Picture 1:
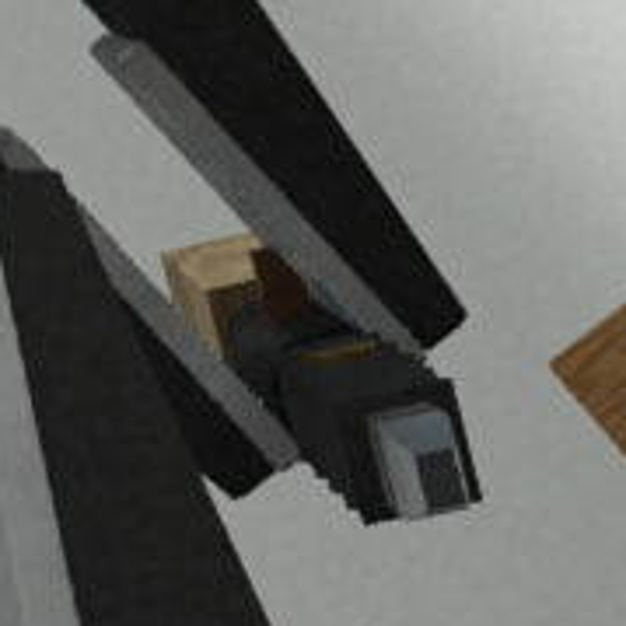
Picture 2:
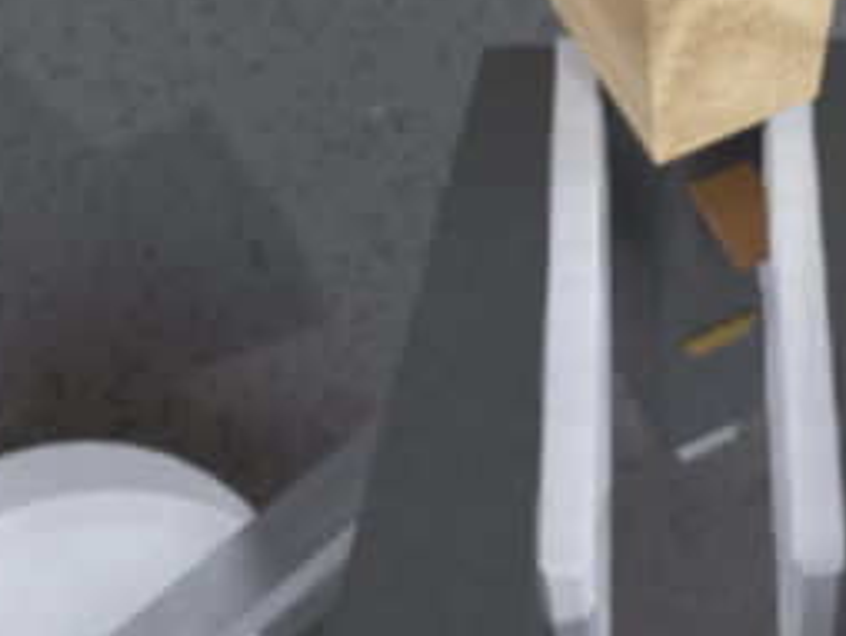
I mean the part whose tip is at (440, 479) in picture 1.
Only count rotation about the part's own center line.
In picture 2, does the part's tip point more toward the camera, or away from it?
Away
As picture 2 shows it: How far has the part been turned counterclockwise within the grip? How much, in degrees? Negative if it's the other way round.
27
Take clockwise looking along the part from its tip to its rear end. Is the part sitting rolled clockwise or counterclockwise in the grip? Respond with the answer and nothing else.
Clockwise
